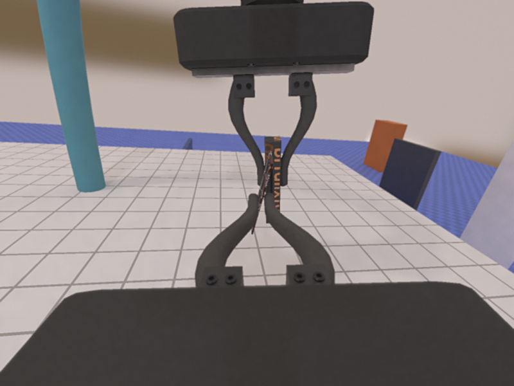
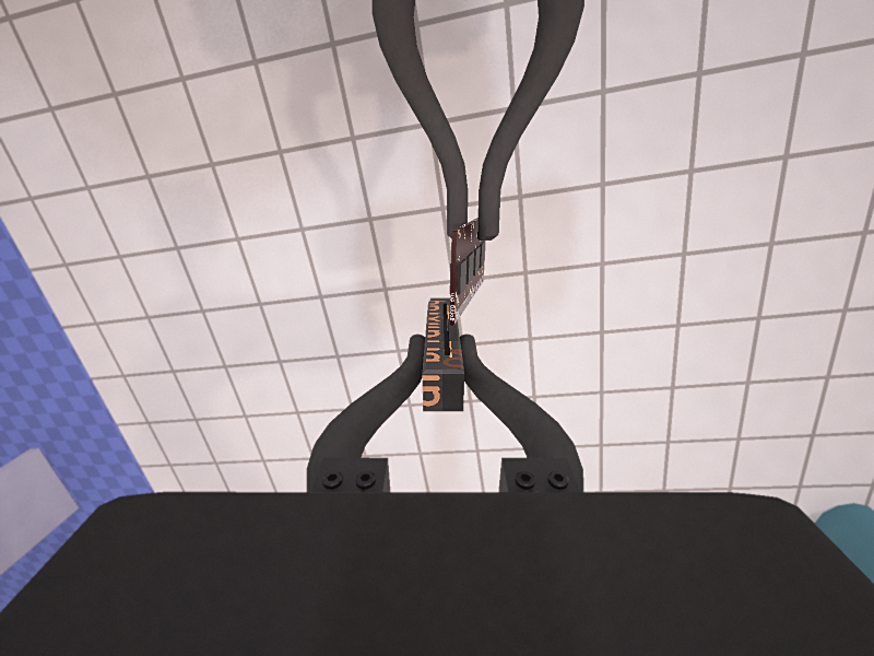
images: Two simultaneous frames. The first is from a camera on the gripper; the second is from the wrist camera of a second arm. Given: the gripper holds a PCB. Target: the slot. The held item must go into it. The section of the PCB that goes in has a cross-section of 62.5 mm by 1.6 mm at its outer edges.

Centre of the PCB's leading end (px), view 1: [261, 184]
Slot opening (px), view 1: [271, 186]
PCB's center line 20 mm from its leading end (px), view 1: [261, 195]
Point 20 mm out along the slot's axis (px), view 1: [272, 196]
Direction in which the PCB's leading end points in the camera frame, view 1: [0.02, -0.45, 0.89]
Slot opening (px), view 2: [445, 325]
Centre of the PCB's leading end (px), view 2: [469, 299]
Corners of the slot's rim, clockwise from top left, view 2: [442, 303], [446, 303], [450, 354], [444, 354]
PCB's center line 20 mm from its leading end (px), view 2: [471, 250]
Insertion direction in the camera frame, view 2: [0.00, 0.93, 0.36]
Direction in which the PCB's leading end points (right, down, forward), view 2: [-0.01, 0.93, 0.36]
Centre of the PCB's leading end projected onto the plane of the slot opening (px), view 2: [468, 332]
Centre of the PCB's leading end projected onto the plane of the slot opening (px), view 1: [261, 178]
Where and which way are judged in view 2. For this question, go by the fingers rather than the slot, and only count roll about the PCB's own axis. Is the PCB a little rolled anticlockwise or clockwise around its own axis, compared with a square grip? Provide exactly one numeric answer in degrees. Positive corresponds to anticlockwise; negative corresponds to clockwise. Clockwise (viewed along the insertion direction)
-15.2
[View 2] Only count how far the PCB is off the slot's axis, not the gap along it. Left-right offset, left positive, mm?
-10 mm
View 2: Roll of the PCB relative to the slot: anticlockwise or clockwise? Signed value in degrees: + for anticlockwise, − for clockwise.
-15.2
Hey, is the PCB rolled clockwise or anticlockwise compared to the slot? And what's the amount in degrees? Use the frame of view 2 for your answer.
15.2° clockwise
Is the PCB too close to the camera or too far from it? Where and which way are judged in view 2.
Too close
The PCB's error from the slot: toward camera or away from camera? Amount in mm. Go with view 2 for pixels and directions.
Toward camera, 8 mm.
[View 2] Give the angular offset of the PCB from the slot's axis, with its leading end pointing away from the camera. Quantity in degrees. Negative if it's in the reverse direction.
-0.1
